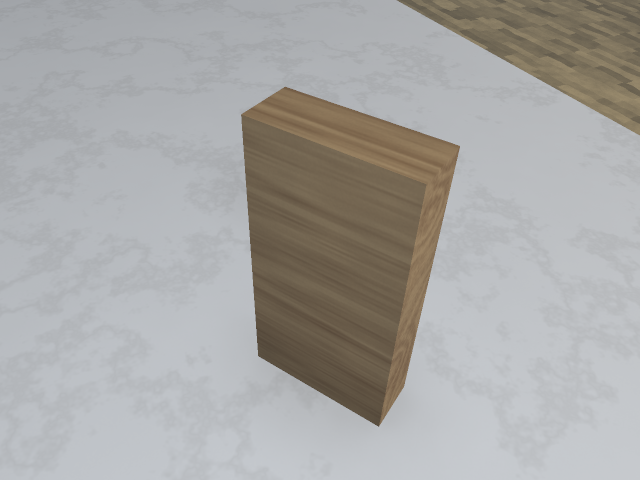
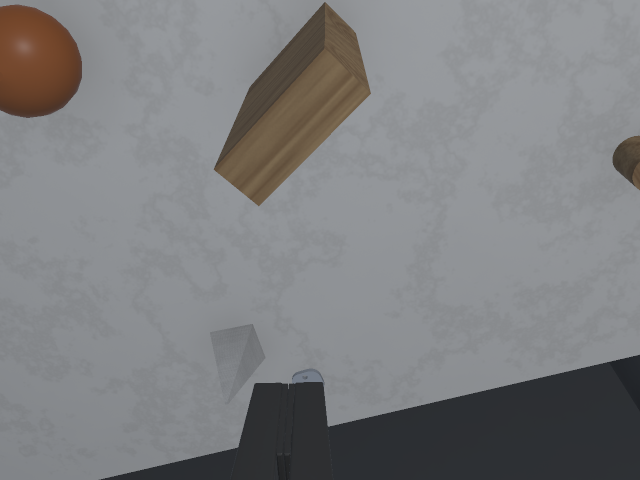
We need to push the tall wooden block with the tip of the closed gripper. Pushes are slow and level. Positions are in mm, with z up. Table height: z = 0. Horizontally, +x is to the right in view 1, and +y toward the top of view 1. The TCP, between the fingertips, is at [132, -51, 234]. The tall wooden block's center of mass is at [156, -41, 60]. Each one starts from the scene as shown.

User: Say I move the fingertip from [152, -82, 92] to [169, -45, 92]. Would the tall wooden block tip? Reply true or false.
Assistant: true

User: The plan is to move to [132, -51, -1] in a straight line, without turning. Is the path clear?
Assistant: No

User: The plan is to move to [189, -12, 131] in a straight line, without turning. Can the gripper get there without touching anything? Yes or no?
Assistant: Yes
